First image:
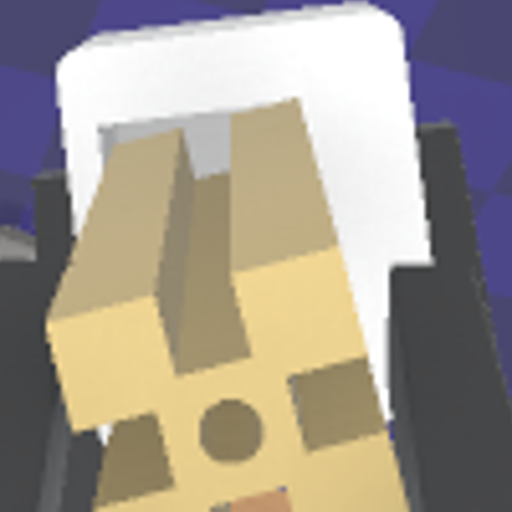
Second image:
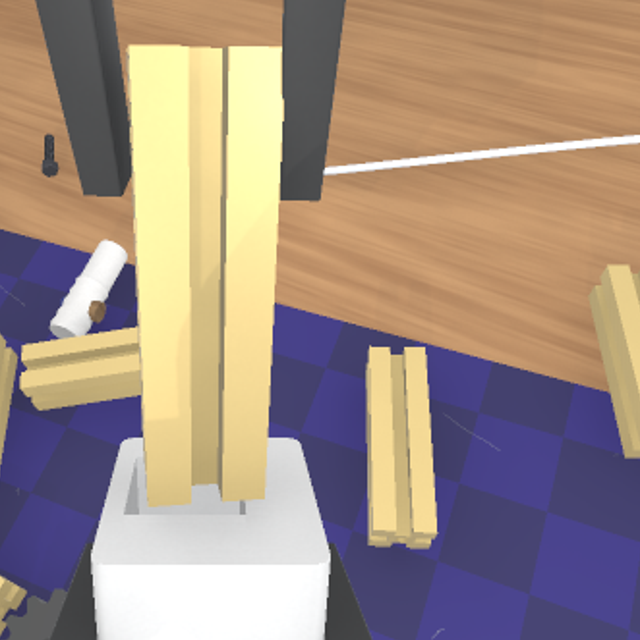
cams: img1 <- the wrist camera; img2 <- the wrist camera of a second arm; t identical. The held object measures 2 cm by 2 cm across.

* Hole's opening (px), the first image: (207, 211)
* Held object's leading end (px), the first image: (230, 213)
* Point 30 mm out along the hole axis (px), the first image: (199, 264)
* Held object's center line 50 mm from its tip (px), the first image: (230, 348)
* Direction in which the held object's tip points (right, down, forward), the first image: [-0.02, 0.00, 1.00]
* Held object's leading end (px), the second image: (200, 471)
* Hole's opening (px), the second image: (186, 483)
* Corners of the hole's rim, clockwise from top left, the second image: (136, 456), (240, 456), (246, 514), (123, 514)
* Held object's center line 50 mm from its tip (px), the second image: (199, 191)
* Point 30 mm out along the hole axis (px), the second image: (184, 327)
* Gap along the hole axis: 3 mm
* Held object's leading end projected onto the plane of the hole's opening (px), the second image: (200, 483)
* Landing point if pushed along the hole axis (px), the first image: (230, 209)

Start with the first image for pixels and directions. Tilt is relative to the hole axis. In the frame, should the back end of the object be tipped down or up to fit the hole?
up

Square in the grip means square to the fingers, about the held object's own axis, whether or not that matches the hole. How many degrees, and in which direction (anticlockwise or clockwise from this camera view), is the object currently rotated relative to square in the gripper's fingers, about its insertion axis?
15°, anticlockwise

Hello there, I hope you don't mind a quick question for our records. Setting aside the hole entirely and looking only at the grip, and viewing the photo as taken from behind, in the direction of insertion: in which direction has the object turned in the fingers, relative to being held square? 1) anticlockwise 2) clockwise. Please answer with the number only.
1

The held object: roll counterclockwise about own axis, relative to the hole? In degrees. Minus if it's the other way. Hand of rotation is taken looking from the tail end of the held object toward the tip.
7

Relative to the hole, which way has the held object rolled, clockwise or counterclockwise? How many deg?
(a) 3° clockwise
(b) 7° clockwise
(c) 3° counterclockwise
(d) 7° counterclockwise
d

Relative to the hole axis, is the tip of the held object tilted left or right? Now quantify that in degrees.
Left, 1°
